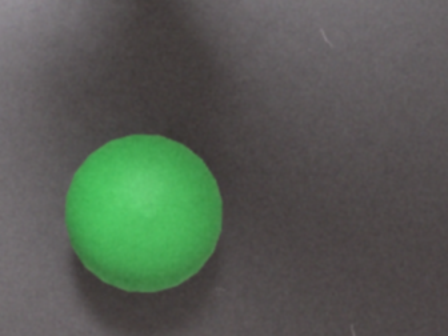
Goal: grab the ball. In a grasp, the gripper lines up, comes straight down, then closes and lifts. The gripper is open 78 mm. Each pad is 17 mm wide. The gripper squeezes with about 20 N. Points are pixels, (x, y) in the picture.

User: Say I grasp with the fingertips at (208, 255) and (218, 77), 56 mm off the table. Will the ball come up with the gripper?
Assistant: No
